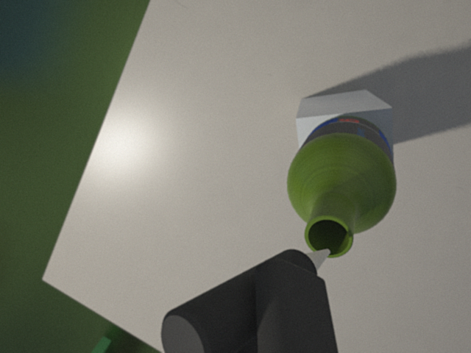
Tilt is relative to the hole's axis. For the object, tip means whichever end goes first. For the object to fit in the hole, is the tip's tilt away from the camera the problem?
Yes

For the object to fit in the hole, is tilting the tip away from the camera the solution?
No

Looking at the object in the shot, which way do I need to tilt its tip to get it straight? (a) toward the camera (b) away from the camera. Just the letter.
a

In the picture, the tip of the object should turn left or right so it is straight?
left

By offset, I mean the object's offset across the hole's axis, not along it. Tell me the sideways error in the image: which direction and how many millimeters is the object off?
Right, 0.8 mm

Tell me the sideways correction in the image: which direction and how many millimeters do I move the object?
Left, 0.8 mm
